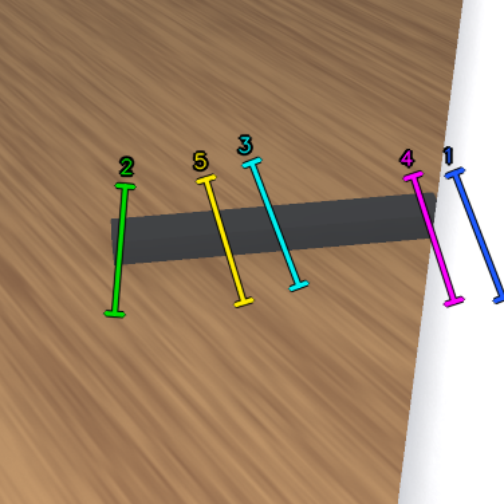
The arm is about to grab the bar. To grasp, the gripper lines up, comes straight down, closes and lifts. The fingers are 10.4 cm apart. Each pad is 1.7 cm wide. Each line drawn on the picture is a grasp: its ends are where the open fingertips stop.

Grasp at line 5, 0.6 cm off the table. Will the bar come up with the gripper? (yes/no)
yes
